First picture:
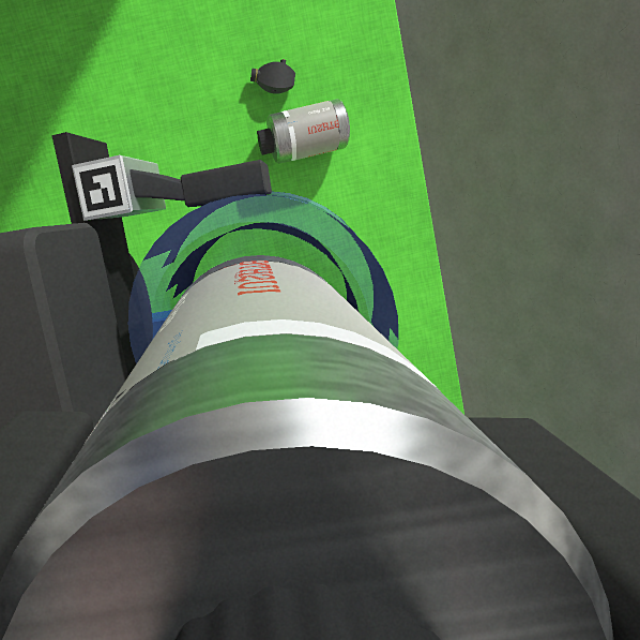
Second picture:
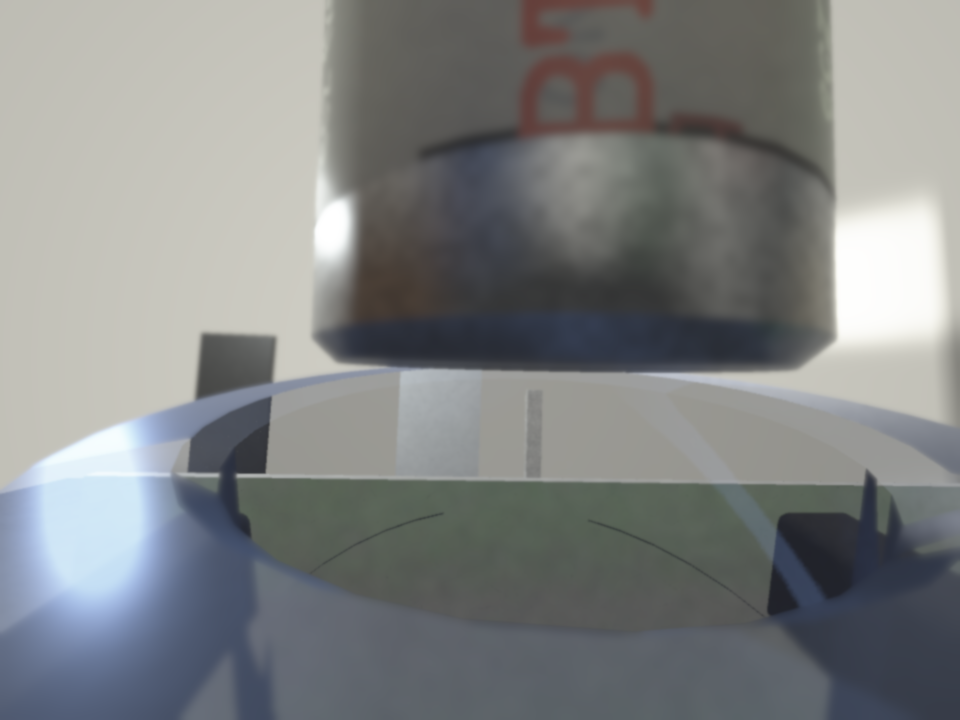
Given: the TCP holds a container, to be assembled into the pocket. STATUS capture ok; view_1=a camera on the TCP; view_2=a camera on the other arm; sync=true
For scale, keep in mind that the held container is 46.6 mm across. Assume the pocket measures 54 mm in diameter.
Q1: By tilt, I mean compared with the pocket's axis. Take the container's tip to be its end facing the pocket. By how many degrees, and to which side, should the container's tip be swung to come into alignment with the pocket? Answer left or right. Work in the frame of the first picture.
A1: 8 degrees, right
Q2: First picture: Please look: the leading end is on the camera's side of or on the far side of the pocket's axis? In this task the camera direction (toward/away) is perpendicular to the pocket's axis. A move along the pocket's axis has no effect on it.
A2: Far side
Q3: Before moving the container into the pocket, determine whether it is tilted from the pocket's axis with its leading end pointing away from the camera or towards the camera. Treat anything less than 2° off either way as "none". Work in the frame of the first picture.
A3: Away
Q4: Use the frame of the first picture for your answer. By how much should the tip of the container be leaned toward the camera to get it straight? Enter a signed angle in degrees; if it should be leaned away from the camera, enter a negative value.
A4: 3°
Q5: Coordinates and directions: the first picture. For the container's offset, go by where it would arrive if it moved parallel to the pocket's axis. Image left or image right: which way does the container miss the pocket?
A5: Image right
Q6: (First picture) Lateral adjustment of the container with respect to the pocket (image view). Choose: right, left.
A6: Left
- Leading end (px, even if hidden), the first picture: x=259, y=344
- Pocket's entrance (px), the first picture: x=255, y=331
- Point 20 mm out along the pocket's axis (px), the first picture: x=244, y=364
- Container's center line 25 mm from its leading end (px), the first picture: x=264, y=395
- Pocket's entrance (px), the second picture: x=521, y=399
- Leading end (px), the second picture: x=540, y=368
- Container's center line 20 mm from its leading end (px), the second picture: x=543, y=194
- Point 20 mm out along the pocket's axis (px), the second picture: x=523, y=211
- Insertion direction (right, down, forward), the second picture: [0.00, 0.99, 0.11]
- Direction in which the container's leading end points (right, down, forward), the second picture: [-0.02, 1.00, -0.05]
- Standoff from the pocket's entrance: 3.4 mm
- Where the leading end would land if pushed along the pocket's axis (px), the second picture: x=540, y=397
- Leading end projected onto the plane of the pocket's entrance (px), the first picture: x=260, y=339
